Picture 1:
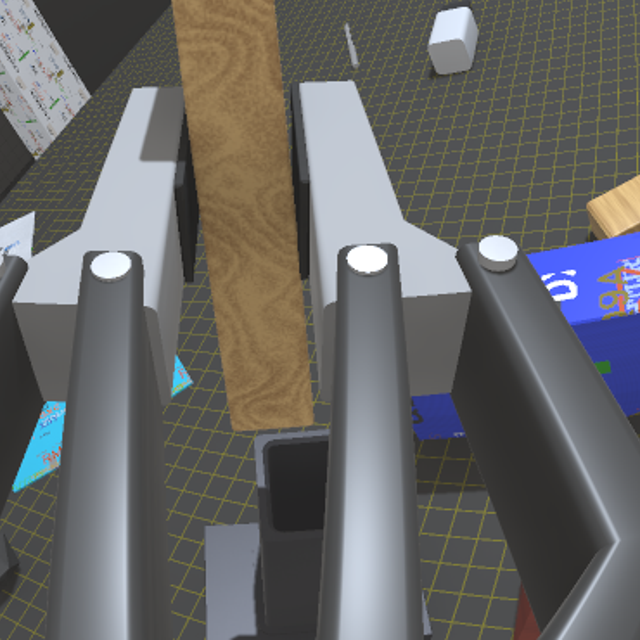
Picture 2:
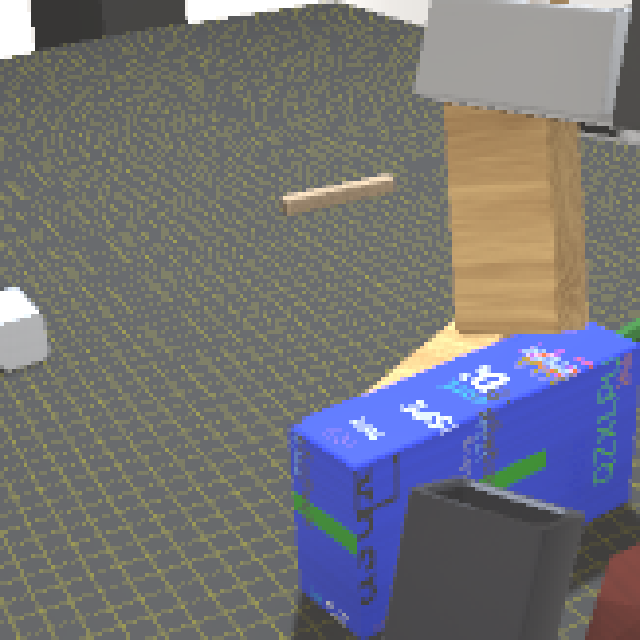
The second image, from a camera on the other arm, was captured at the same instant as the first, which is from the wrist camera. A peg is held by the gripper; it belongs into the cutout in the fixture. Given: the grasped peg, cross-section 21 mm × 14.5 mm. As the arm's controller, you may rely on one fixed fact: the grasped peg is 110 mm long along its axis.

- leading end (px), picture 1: (273, 397)
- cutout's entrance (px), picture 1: (309, 482)
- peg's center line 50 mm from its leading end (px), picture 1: (244, 153)
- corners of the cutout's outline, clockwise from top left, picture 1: (266, 443), (342, 436), (357, 523), (273, 530)
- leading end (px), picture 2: (522, 332)
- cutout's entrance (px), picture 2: (499, 501)
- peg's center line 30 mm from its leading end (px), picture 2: (514, 170)
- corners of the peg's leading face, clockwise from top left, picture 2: (461, 335), (493, 331), (583, 330), (554, 334)
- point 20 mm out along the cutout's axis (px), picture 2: (519, 401)
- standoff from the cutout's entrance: 34 mm
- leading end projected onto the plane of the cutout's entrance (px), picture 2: (487, 507)
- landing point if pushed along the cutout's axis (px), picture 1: (275, 489)
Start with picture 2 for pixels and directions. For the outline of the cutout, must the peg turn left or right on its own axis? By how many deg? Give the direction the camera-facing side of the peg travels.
right, 3°
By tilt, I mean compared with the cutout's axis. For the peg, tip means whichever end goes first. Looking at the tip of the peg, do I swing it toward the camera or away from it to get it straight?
Away
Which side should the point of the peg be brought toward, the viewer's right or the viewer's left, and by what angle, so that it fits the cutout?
The viewer's left, 14°
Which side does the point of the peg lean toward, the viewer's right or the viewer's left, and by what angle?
The viewer's right, 14°
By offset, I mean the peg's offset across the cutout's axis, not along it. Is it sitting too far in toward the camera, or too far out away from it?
Too far in toward the camera
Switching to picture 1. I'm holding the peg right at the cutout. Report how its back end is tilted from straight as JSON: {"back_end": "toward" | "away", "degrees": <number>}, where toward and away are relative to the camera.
{"back_end": "away", "degrees": 13}
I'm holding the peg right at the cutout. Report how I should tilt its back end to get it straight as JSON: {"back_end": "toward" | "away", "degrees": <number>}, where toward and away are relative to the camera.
{"back_end": "toward", "degrees": 13}
